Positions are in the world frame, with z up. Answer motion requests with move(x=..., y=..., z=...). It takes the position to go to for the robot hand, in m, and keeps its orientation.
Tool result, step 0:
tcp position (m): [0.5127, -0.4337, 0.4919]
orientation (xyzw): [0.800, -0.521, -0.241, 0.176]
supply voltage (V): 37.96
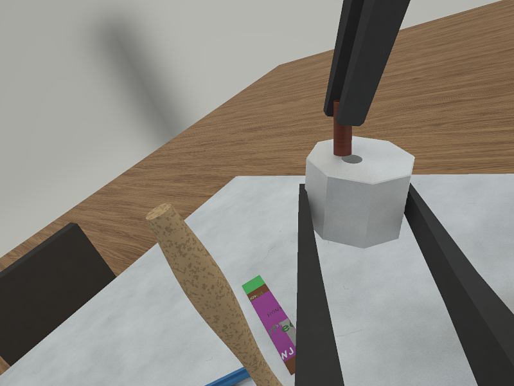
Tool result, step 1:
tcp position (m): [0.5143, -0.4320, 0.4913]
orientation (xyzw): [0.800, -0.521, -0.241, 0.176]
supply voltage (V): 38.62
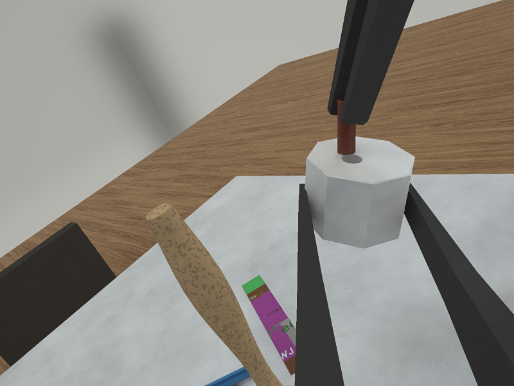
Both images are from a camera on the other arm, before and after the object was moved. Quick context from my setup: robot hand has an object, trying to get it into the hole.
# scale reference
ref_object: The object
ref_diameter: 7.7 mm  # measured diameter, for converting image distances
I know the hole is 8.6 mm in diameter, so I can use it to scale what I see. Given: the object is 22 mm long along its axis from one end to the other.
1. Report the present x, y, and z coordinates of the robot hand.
[0.5143, -0.4320, 0.4913]

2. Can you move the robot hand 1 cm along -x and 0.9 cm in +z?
move(x=0.5043, y=-0.4320, z=0.5003)

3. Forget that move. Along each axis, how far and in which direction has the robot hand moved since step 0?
[0.0016, 0.0017, -0.0006]
